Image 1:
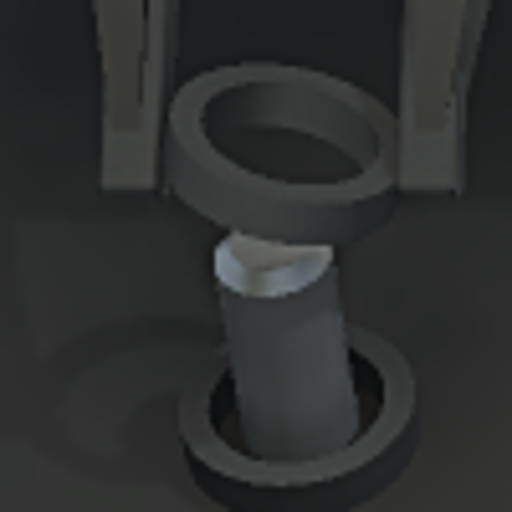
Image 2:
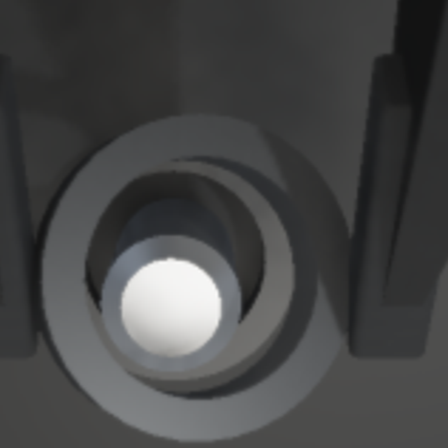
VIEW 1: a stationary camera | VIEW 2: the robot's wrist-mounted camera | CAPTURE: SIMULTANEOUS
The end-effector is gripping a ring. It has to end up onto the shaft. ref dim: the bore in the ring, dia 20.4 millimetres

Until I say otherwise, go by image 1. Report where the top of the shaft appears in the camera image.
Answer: (270, 243)

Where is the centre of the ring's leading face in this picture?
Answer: (281, 176)

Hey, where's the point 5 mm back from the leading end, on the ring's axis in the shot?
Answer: (289, 139)

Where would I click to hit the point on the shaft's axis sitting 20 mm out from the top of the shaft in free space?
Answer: (247, 106)

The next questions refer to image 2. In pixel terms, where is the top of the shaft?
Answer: (170, 308)

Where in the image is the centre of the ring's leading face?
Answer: (184, 276)

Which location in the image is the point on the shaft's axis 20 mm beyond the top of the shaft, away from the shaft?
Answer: (166, 363)

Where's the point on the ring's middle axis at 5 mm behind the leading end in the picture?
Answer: (201, 277)

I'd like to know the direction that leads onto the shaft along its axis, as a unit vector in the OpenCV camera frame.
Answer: [0.00, -0.19, 0.98]

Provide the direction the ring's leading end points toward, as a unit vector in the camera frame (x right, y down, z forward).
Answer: [-0.28, -0.02, 0.96]

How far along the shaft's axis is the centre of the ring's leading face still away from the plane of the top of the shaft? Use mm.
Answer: 6.1 mm

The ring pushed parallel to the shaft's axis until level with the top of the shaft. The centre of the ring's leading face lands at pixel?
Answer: (185, 264)

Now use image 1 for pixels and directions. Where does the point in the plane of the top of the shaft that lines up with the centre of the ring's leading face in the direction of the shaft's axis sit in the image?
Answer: (287, 217)

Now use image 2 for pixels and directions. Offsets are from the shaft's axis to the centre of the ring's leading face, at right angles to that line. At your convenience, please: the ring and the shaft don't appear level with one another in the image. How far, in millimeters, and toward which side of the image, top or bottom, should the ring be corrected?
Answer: Toward the bottom, 4.2 mm

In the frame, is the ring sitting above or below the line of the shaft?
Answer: Above

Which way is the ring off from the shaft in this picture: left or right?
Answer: right

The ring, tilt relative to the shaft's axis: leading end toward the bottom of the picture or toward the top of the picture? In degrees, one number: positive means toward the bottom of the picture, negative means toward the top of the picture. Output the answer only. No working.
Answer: 9

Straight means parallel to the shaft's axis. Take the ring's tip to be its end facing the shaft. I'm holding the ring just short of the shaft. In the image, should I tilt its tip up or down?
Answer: Up

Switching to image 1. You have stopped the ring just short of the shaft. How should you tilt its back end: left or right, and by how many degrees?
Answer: Left, 18°

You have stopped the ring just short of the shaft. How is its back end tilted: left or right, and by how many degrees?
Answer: Right, 18°
